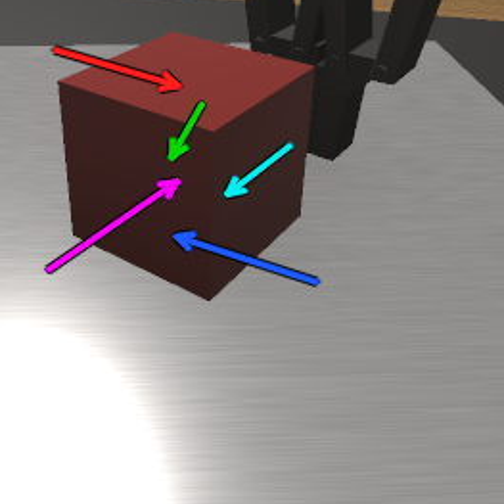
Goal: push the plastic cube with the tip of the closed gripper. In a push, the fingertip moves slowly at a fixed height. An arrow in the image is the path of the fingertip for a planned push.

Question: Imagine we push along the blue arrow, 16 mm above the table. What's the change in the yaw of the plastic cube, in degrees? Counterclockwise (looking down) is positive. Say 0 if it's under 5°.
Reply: -43

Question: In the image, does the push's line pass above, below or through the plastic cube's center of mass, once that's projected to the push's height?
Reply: Below it

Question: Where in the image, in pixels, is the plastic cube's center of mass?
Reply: (189, 154)

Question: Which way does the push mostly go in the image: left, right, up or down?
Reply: left

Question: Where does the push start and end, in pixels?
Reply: From (316, 281) to (176, 236)
